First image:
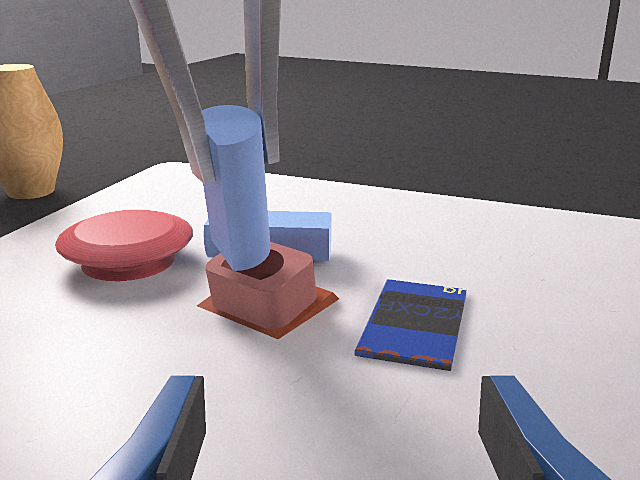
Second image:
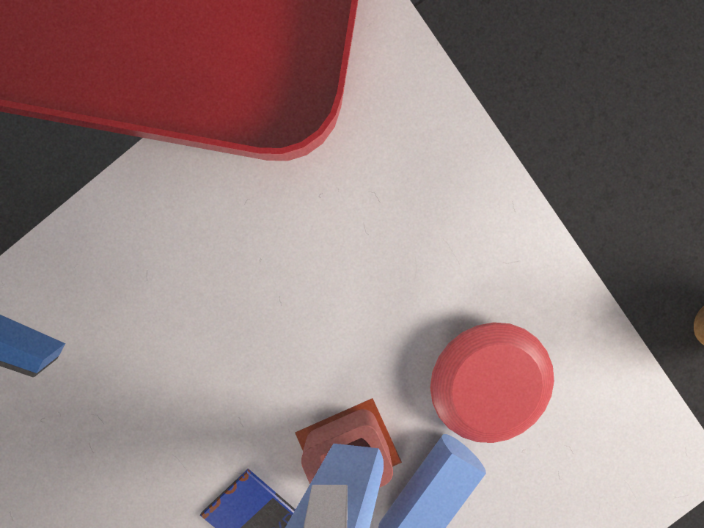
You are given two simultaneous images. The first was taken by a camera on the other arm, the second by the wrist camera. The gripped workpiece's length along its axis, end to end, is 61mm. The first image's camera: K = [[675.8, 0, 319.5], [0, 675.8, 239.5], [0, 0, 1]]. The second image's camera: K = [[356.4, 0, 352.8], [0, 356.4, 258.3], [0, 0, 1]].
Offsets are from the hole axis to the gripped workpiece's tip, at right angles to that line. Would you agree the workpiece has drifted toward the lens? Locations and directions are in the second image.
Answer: Yes

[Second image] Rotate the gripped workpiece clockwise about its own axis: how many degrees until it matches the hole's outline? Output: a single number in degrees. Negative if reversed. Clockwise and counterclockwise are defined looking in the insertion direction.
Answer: -24

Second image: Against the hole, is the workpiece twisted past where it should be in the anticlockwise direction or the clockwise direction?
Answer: clockwise

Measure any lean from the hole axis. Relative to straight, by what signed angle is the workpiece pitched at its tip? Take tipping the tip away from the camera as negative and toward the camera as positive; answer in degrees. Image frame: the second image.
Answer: -2°

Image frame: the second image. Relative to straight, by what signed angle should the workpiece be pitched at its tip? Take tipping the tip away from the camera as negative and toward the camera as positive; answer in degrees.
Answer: +2°

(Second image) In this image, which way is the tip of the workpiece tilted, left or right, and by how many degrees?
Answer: Right, 13 degrees

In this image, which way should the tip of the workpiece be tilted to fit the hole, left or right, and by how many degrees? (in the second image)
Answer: Left, 13 degrees
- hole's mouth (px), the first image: [252, 264]
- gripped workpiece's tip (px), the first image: [238, 248]
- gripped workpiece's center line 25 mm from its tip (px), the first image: [233, 202]
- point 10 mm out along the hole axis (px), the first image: [249, 243]
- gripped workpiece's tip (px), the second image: [355, 462]
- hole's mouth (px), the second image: [347, 461]
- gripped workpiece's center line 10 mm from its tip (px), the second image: [351, 473]
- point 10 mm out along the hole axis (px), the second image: [347, 472]
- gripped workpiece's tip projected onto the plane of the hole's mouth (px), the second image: [355, 454]
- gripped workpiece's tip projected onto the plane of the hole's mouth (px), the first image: [241, 262]

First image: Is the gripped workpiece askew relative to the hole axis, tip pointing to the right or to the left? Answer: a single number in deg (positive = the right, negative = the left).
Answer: -2

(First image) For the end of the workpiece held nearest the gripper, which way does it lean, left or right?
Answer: right
